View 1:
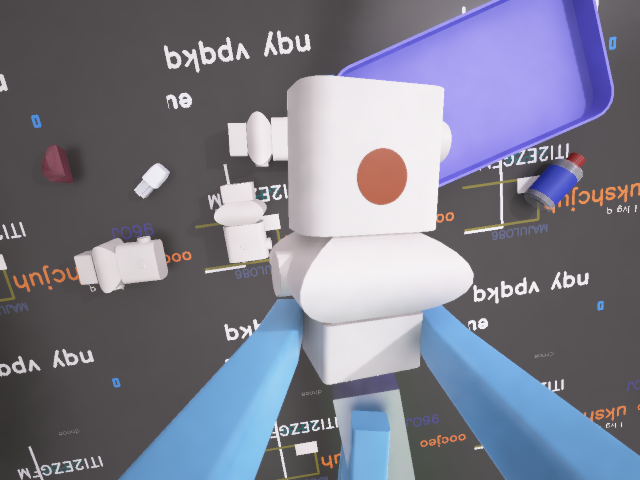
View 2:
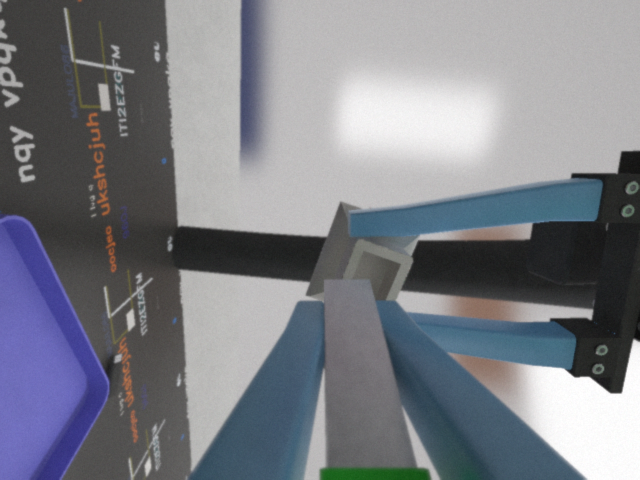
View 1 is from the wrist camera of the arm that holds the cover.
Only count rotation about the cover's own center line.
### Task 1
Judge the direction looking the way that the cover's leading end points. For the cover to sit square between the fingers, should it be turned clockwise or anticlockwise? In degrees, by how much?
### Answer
20 degrees clockwise

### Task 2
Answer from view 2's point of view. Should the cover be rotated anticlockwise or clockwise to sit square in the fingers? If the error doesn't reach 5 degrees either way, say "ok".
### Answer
Anticlockwise

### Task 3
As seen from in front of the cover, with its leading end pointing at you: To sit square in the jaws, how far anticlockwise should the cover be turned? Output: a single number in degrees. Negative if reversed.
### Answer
+20
